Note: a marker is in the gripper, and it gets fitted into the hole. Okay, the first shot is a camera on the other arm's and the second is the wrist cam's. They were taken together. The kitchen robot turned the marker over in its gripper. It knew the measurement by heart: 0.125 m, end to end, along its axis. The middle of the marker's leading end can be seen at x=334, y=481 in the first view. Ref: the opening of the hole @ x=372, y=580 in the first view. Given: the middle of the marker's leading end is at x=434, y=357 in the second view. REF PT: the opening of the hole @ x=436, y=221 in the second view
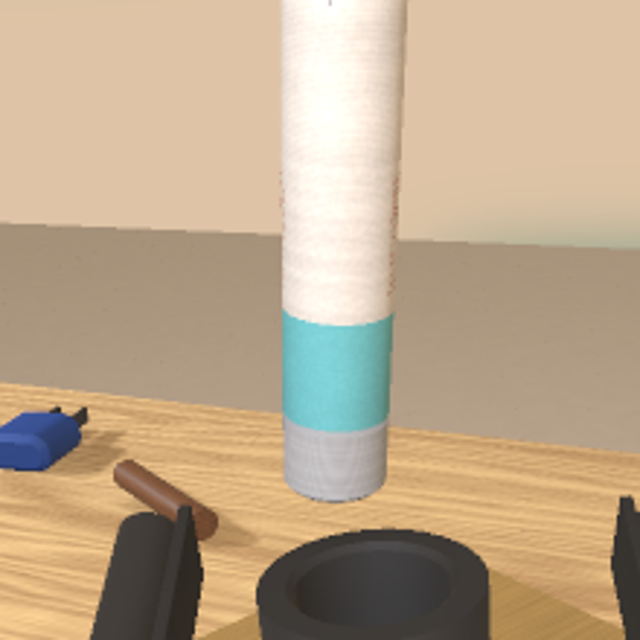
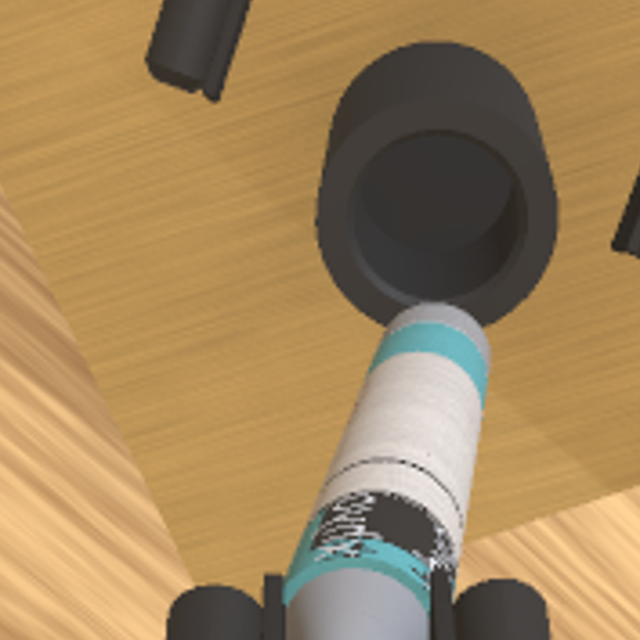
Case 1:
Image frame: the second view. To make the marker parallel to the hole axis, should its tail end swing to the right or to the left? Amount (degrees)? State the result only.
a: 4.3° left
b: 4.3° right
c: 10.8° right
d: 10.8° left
b
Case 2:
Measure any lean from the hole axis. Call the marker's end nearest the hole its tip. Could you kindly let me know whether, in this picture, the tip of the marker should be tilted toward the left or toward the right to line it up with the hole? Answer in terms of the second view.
The tip should be tilted toward the left.
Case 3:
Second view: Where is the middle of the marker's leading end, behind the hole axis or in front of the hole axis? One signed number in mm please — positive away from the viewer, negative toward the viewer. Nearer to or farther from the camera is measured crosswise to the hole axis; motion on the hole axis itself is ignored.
17.2
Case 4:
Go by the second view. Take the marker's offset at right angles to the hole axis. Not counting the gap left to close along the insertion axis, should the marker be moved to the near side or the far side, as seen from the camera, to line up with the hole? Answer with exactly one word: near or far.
near
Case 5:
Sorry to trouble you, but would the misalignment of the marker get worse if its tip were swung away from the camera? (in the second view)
Yes
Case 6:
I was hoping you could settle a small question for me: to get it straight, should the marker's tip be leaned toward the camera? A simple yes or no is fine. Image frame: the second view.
Yes
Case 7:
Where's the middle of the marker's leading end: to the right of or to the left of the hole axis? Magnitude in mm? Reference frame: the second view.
1.0 mm left
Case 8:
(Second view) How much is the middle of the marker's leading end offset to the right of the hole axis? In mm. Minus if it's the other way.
-1.0
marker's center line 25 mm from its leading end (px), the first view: x=337, y=331
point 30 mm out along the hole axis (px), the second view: x=439, y=284
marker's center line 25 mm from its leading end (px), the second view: x=421, y=404
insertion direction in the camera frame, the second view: [0.03, -0.49, 0.87]
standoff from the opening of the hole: 9.4 mm
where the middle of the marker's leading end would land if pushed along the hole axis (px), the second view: x=433, y=336
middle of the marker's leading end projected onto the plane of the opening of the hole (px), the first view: x=339, y=534
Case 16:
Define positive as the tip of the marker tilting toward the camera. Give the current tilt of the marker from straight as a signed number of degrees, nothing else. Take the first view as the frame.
-3.8
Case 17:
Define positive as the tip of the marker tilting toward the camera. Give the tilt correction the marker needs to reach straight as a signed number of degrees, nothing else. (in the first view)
3.8
